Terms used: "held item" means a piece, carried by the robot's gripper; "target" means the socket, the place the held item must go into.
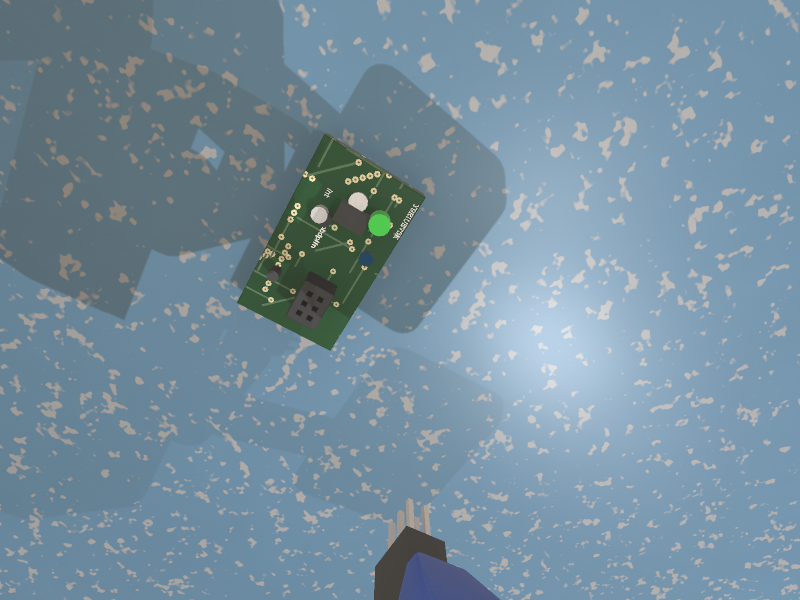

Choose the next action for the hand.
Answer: Shift the piece 0.0305 m left and 0.0177 m toward the camera. Then push it straight in.
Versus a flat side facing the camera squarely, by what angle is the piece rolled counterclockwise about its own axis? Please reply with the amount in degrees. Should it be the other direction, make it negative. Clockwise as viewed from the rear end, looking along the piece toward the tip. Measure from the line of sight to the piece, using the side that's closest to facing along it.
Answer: -32
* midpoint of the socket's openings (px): (309, 306)
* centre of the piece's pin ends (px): (408, 515)
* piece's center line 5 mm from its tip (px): (408, 536)
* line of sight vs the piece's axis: 46°
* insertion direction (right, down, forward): [-0.03, -0.37, 0.93]
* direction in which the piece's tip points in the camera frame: [-0.02, -0.36, 0.93]
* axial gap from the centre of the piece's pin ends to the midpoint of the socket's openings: 0.0577 m
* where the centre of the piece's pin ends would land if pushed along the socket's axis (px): (400, 370)
